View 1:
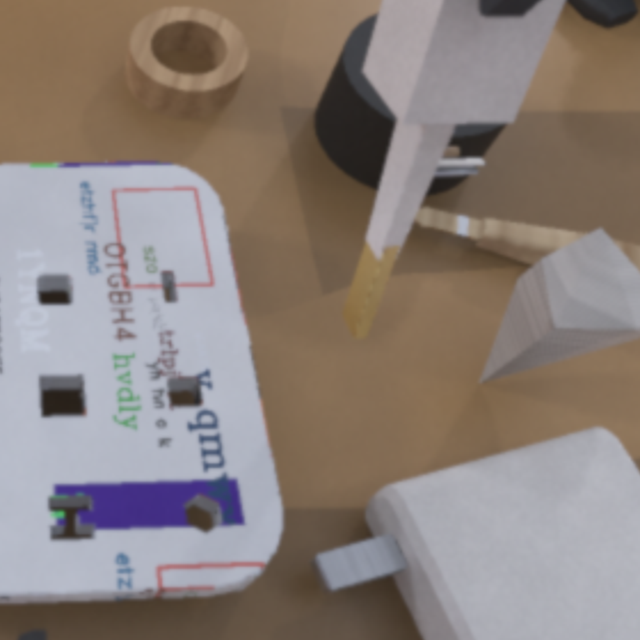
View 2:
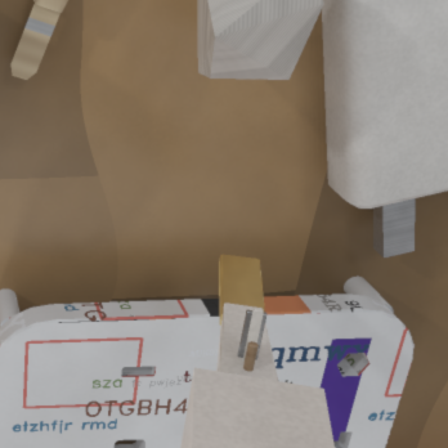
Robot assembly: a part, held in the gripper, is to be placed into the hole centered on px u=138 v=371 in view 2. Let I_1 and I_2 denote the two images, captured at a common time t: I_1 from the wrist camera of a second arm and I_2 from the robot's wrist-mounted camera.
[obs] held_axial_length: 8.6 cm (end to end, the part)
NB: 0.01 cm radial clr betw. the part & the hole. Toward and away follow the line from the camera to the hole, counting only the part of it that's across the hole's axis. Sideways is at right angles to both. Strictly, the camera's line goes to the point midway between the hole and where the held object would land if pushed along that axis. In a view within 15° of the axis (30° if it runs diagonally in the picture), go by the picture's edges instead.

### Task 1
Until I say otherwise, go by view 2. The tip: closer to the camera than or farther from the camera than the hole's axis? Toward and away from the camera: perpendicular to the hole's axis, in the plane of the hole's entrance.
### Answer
closer

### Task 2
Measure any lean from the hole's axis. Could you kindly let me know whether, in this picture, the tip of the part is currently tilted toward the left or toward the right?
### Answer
The tip is tilted toward the right.
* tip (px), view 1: (353, 326)
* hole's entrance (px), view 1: (169, 286)
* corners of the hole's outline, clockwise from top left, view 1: (160, 271), (173, 270), (178, 302), (164, 302)
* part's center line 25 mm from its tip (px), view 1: (393, 213)
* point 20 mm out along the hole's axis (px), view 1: (188, 227)
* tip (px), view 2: (239, 261)
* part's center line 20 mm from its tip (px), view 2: (242, 320)
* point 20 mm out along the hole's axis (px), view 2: (165, 435)
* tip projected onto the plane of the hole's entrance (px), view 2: (225, 243)
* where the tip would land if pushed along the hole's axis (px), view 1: (340, 344)
